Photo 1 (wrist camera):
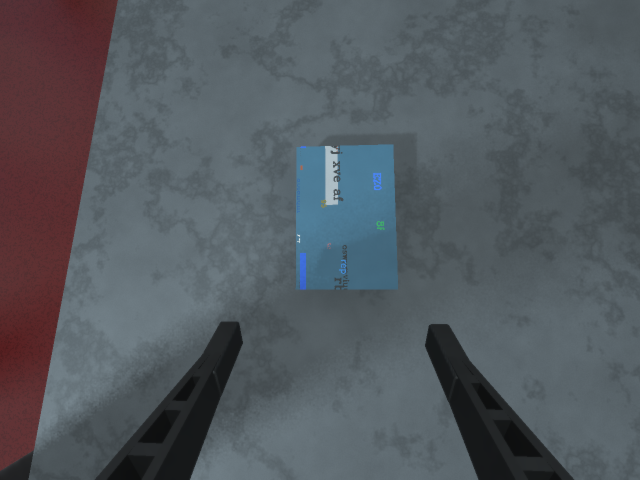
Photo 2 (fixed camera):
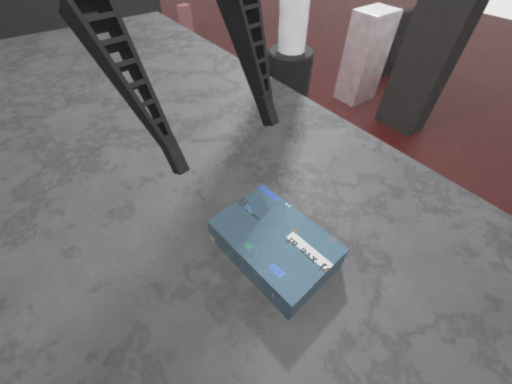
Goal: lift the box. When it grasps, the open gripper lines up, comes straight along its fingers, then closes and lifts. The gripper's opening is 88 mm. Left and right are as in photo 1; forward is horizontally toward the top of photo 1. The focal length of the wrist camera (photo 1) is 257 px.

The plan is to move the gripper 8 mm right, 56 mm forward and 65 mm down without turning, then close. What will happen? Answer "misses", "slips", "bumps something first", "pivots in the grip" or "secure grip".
secure grip

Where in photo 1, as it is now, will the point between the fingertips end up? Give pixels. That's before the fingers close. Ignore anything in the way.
(343, 233)

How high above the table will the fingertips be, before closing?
14 mm

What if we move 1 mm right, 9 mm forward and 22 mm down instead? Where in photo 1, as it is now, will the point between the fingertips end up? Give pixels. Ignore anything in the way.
(334, 308)

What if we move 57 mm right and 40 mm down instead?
(423, 318)

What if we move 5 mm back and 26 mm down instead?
(332, 330)

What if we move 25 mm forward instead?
(332, 281)

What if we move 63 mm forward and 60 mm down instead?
(331, 223)

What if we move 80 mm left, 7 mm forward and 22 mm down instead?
(193, 310)

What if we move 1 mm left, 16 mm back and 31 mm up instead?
(330, 405)

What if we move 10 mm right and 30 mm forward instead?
(352, 270)
